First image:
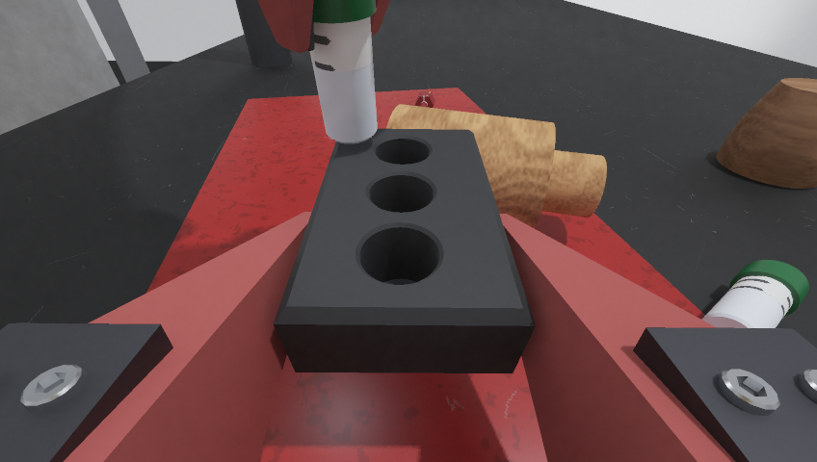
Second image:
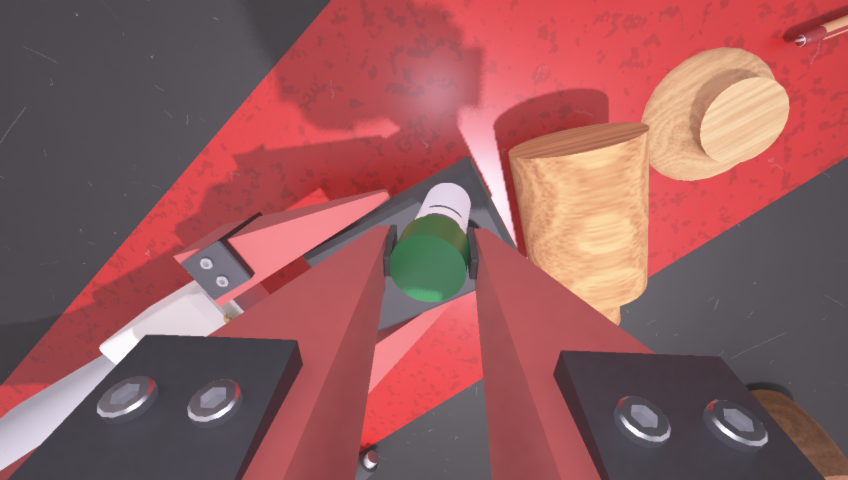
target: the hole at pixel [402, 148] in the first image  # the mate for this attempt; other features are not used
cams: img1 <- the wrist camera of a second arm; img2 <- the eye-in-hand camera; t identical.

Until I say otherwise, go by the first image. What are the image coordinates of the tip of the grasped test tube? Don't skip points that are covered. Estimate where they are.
(352, 130)
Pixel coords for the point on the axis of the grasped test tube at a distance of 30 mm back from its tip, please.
(337, 16)
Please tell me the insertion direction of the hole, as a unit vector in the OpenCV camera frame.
[-0.01, 0.74, 0.67]
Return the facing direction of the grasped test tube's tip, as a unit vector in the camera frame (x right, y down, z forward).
[-0.01, 0.66, 0.75]
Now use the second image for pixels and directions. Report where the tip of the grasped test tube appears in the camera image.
(448, 203)
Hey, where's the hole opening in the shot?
(459, 239)
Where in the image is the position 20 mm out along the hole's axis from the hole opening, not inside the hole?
(460, 265)
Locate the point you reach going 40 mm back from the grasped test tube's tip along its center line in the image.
(428, 265)
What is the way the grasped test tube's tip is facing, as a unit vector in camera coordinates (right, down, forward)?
[0.18, -0.46, 0.87]
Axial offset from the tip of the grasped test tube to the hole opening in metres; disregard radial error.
0.0039 m
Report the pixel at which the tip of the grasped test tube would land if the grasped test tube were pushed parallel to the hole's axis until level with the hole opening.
(448, 199)
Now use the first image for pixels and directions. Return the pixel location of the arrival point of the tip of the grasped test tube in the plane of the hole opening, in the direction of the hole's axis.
(353, 142)
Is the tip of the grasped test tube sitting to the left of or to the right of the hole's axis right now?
Left
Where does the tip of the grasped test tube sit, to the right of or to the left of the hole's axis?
Left
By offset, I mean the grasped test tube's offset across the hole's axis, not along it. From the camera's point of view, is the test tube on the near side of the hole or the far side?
The far side.
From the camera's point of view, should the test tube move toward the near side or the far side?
Toward the near side.
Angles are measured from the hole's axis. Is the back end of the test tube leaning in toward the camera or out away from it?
toward
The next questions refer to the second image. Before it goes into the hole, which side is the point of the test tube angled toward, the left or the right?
It's angled toward the right.
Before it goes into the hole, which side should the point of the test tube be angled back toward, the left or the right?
It should be angled back toward the left.
